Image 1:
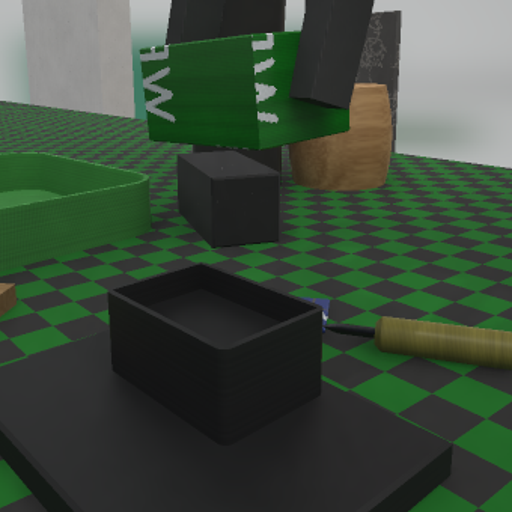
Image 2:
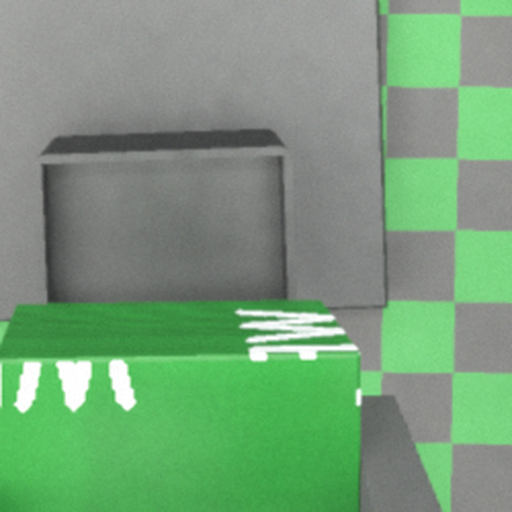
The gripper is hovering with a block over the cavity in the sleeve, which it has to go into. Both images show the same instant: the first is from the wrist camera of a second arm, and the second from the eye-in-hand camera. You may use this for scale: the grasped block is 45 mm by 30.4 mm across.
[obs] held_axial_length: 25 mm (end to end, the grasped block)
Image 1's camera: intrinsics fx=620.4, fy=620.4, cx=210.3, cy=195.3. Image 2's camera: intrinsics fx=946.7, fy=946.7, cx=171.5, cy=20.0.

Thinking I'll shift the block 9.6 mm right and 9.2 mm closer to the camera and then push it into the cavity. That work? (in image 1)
Not yet. That move goes the wrong way. Tilt the block's rear end 4° right, pivoting on its leading end. Roll it 2° counterclockwise, as seen from its rear end. Shift the block 9.6 mm left and 9.2 mm closer to the camera. Then guide it straight in.
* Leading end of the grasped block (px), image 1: [244, 136]
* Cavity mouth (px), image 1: [210, 298]
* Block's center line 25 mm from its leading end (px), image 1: [236, 38]
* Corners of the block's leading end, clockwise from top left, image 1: [151, 141], [233, 126], [347, 131], [260, 150]
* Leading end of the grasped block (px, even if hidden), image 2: [169, 403]
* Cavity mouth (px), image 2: [165, 241]
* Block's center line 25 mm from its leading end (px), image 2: [179, 482]
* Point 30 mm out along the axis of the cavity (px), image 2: [164, 291]
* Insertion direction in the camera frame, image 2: [0.00, -0.03, 1.00]
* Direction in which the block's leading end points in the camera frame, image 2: [-0.05, 0.02, 1.00]
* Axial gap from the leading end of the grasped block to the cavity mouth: 41.5 mm
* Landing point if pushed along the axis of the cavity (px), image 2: [170, 309]
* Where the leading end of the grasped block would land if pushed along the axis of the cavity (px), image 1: [245, 285]
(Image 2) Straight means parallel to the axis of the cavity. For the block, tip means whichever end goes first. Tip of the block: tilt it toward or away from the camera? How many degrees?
Toward, 3°
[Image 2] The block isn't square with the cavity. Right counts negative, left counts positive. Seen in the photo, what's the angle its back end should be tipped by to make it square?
3°
